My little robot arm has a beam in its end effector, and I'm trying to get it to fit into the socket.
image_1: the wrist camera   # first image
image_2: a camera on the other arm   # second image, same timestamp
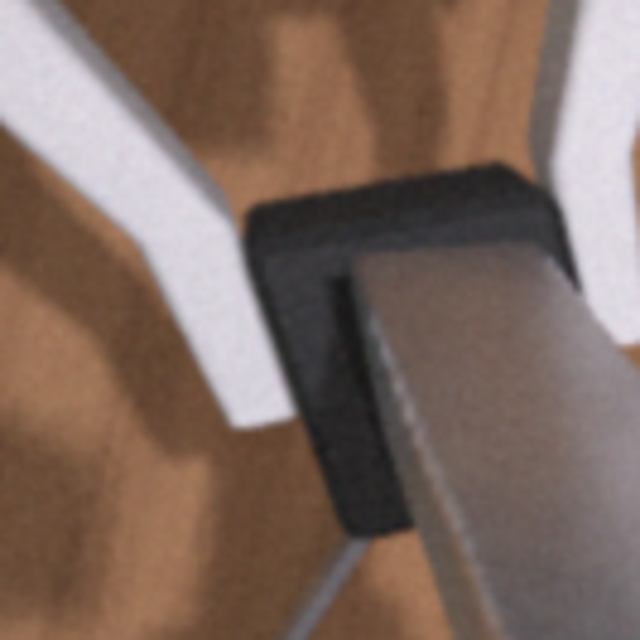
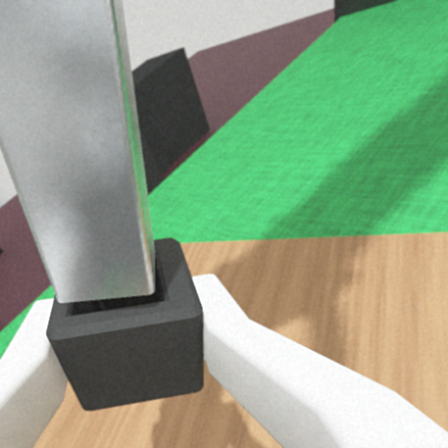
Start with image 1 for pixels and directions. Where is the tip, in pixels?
[463, 343]
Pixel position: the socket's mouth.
[460, 363]
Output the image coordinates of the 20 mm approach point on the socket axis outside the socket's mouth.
[485, 406]
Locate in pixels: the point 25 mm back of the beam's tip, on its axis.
[502, 417]
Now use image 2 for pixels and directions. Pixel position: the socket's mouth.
[117, 278]
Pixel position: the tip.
[111, 272]
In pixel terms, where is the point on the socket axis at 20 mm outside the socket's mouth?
[98, 197]
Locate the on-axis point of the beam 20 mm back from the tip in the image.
[89, 182]
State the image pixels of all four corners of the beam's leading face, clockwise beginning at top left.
[76, 256], [155, 248], [154, 294], [55, 303]
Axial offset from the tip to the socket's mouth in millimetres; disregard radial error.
4 mm
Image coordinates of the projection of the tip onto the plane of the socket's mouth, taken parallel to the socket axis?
[114, 285]
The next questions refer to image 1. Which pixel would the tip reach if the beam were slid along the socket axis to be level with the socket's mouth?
[459, 336]
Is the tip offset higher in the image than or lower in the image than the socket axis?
higher
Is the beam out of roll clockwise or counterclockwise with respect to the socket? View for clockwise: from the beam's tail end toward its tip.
clockwise
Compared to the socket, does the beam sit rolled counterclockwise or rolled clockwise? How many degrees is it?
clockwise, 5.9°
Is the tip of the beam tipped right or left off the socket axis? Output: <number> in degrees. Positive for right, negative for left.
-0.3
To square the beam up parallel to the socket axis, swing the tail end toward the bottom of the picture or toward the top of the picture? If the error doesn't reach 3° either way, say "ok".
up
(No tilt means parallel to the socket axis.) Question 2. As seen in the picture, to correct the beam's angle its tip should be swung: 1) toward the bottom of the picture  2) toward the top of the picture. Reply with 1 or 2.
1
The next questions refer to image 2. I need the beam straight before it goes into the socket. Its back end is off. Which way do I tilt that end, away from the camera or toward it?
Toward the camera.
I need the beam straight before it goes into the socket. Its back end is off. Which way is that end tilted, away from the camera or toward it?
Away from the camera.
